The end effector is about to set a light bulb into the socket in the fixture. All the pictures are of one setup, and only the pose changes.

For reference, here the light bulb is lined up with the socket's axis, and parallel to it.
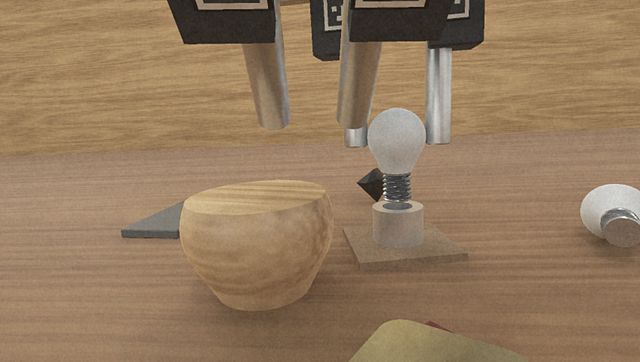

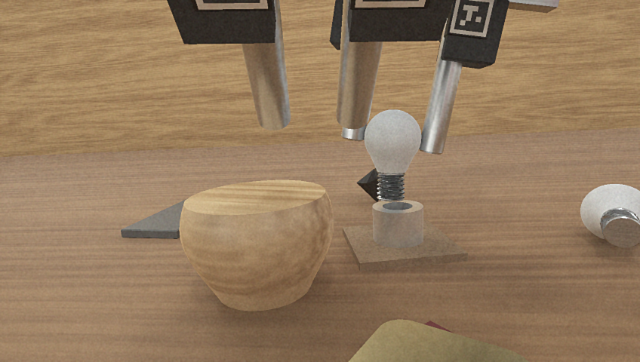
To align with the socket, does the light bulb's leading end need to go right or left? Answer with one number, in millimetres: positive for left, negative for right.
-3.3

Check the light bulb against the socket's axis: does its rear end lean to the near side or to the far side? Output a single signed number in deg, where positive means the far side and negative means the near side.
+4

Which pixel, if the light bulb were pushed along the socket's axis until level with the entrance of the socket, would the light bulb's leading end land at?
(390, 204)

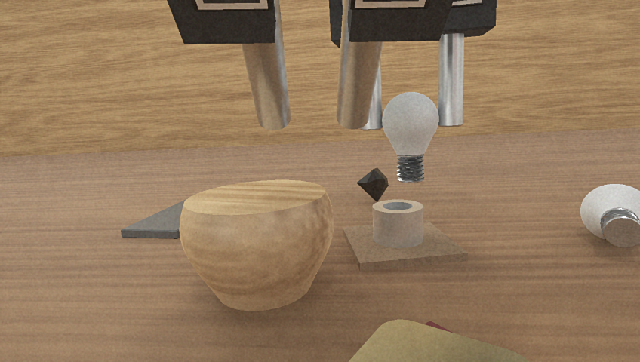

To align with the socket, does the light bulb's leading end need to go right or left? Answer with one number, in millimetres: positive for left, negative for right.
+6.7

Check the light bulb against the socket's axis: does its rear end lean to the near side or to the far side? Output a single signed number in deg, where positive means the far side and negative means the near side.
0

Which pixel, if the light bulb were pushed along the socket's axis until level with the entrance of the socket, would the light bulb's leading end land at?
(410, 200)
